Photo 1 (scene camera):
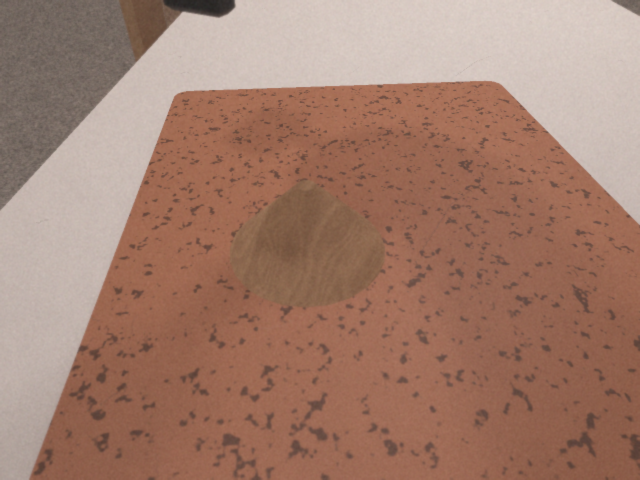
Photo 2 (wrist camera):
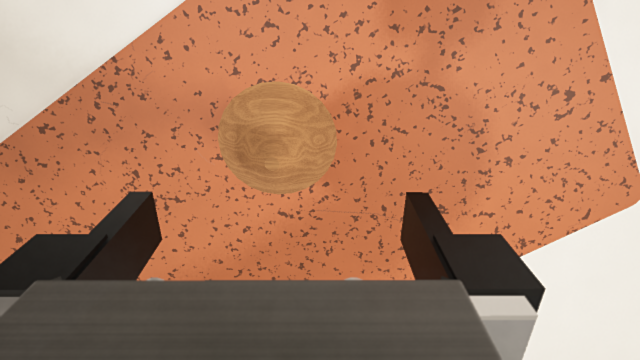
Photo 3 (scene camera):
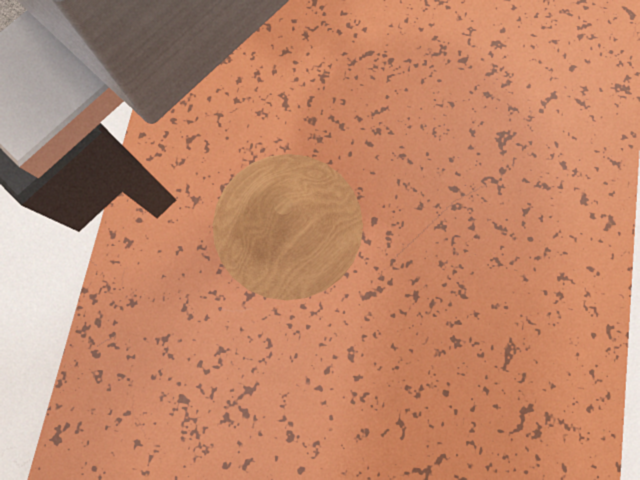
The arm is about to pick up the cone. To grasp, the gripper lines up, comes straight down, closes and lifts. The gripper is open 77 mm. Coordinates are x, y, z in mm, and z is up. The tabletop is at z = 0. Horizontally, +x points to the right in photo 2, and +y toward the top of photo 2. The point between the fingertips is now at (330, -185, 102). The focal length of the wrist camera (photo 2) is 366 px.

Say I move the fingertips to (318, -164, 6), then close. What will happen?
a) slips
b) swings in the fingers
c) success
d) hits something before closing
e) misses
a

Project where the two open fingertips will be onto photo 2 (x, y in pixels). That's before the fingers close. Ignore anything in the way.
(197, 85) and (344, 86)

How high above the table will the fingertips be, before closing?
6 mm

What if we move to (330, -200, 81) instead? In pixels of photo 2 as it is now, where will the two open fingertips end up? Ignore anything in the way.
(186, 219) and (386, 219)

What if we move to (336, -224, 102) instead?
(196, 306) and (408, 305)
